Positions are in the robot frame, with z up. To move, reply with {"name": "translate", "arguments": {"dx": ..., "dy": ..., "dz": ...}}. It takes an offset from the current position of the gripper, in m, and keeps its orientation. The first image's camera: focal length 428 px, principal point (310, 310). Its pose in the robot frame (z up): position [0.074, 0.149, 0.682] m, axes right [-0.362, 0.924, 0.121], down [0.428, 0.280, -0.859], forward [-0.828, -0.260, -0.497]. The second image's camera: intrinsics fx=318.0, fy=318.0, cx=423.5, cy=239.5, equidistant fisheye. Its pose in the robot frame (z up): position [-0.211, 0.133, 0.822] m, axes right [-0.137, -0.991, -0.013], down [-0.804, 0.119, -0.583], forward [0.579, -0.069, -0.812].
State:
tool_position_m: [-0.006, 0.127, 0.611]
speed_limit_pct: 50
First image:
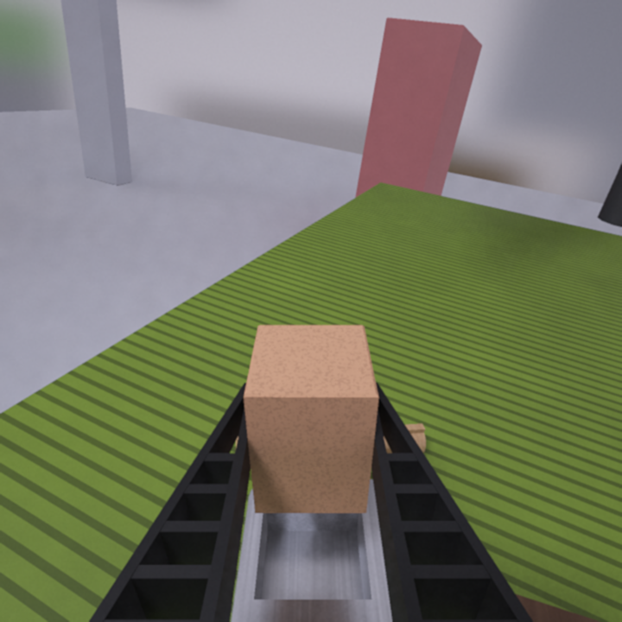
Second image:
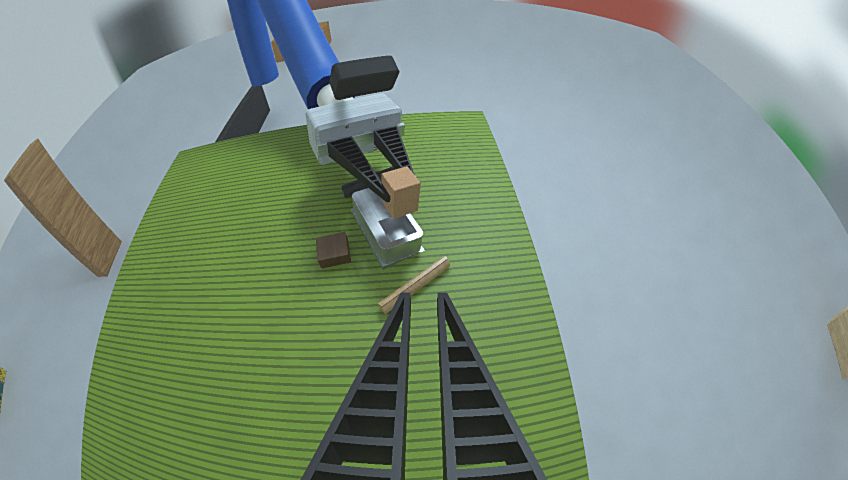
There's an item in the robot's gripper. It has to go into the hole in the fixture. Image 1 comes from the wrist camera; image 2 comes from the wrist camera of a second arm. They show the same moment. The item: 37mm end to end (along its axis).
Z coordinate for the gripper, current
0.611

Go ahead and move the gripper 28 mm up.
{"name": "translate", "arguments": {"dx": 0.000, "dy": 0.000, "dz": 0.028}}
